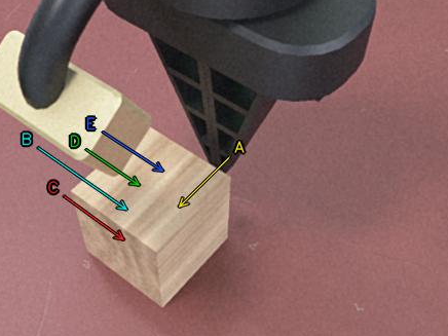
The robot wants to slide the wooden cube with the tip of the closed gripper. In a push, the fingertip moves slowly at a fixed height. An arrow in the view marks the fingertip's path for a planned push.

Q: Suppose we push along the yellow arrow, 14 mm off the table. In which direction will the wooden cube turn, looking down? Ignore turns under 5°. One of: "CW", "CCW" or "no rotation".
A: no rotation
